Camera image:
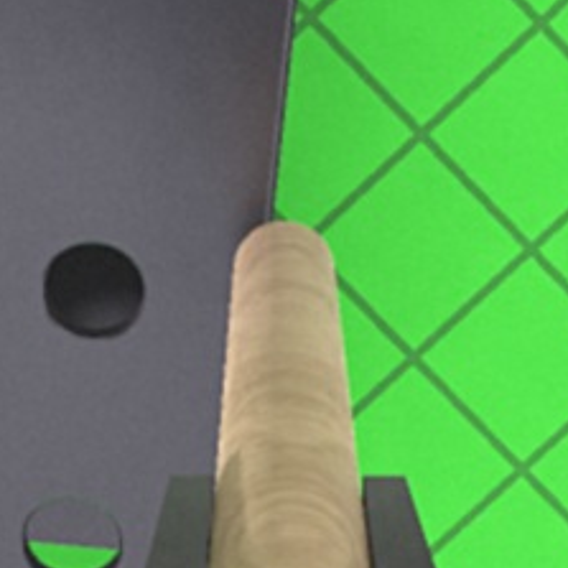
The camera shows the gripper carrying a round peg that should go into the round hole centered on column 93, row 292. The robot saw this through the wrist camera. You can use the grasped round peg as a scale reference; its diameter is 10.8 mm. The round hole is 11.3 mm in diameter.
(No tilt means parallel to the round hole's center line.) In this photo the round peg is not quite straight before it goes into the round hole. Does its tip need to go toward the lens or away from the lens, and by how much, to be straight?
Toward the lens, 3°
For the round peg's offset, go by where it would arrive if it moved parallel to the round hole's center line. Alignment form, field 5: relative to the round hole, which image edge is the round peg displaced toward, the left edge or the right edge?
Right edge
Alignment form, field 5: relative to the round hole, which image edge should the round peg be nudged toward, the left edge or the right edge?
Left edge
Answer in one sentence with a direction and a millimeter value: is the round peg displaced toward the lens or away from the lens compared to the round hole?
It is displaced 7.3 mm toward the lens.
